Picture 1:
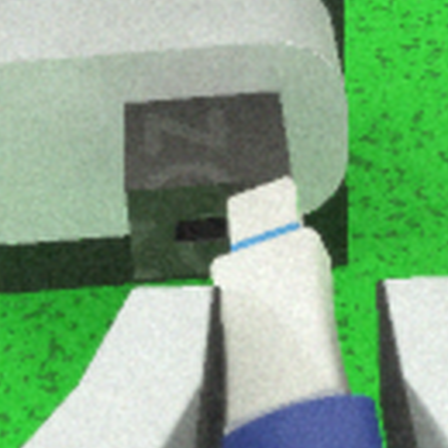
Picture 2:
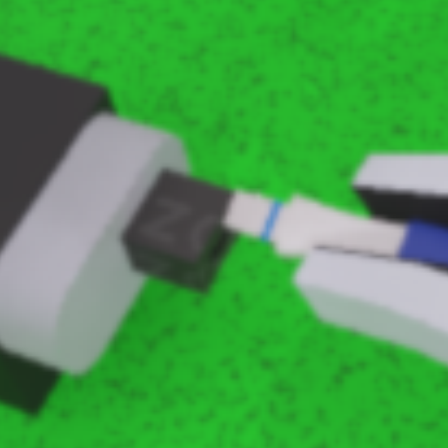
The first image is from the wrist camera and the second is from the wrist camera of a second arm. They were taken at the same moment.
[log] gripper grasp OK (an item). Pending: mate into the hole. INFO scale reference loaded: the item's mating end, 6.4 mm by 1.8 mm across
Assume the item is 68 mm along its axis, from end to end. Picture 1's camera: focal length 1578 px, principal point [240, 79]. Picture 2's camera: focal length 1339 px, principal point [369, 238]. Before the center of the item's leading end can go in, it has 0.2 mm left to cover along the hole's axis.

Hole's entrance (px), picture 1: [212, 229]
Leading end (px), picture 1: [261, 194]
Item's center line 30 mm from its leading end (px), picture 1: [292, 430]
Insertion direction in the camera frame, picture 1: [-0.06, -0.56, 0.82]
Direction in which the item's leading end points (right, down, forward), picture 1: [-0.07, -0.52, 0.85]
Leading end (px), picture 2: [231, 209]
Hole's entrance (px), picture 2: [221, 243]
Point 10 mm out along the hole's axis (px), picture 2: [275, 261]
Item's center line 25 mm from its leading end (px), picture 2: [371, 249]
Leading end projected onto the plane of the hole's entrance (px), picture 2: [230, 208]
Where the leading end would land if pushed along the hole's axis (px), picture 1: [261, 192]
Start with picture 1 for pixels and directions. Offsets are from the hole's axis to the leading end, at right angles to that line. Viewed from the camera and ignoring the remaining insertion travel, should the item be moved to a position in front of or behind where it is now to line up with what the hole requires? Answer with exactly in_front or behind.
behind
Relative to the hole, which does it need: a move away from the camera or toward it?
away
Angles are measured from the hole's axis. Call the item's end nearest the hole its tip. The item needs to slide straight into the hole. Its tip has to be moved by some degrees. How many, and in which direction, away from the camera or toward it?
3 degrees, toward the camera.
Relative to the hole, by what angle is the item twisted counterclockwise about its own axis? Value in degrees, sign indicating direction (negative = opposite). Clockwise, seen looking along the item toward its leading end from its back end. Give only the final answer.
18
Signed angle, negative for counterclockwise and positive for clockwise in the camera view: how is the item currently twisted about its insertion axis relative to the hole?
-18°
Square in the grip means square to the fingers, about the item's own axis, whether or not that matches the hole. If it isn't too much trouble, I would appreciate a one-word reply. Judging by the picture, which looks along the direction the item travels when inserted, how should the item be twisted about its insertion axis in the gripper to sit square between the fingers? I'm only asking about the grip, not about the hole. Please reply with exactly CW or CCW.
CW
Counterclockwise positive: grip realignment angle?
-19°
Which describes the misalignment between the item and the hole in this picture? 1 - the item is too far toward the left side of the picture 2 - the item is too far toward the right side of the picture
2
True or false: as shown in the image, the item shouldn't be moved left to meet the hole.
False
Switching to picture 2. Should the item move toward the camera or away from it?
away
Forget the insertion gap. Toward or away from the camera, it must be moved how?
Away from the camera
